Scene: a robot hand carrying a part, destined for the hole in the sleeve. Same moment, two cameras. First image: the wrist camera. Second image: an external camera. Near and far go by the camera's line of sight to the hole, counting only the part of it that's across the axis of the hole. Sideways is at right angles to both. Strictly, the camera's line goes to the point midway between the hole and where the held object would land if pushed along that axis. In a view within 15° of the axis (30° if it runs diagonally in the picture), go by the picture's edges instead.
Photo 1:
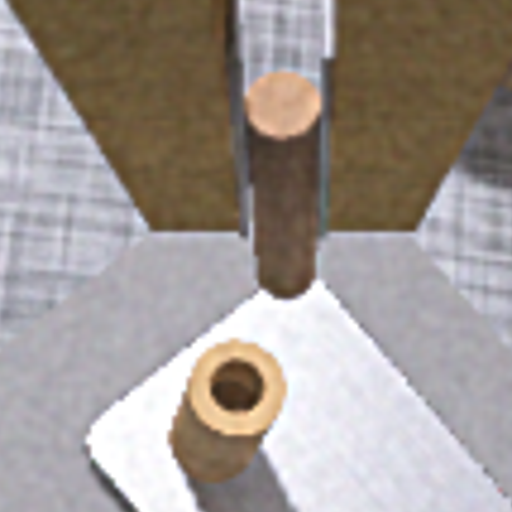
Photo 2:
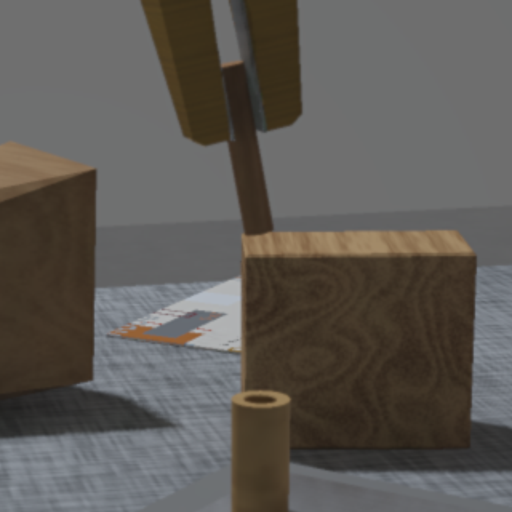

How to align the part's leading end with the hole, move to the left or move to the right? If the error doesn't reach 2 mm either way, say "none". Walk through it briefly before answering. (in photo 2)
Bottom at [259, 232], hole at [260, 398]
Gap along the axis ≈ 28.8 mm
Pushed straight in, it lands at [258, 396]
Its miss has a component of 2.4 px to the left
Scale that way ≈ 5.87 px/mm
Offset = 2.4 / 5.87 = 0.4 mm
Answer: none

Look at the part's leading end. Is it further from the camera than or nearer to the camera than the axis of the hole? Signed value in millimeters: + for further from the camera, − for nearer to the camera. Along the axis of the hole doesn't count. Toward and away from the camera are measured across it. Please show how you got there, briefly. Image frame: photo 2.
Photo 2: bottom at [259, 232], hole at [260, 398]
Photo 1: bottom at [286, 273], hole at [237, 386]
Let g be the gap along the axis, d the offset away from photo 2's camera, and s the offset to the right in photo 2
s ≈ -0.4 mm
In photo 2 it looks 28.0 mm out along the axis: 0.96 g + 0.28 d = 28.0
In photo 1 it looks 10.2 mm out along the axis: 0.31 g + 0.94 d + 0.1 s = 10.2
Solving: g = 28.8 mm, d = 1.4 mm
Answer: 1.4

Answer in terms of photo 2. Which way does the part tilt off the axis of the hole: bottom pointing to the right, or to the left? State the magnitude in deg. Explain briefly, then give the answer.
Bottom at [259, 232]
20 mm back along its center line: [237, 115]
If it were straight, that would be at [260, 113]
The difference has a component of 22.1 px to the left
At about 6.09 px/mm, that's 22.1 / 6.09 = 3.6 mm
Its rear end leans asin(3.6 / 20) = 10° that way, so its bottom points to the right
Answer: 10° right
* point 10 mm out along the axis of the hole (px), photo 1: [252, 356]
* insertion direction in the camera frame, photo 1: [-0.18, 0.16, 0.97]
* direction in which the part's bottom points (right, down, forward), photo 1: [0.00, 0.20, 0.98]
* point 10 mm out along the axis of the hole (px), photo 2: [261, 342]
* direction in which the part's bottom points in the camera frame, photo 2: [0.21, 0.95, 0.24]
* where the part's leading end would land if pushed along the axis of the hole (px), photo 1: [237, 373]
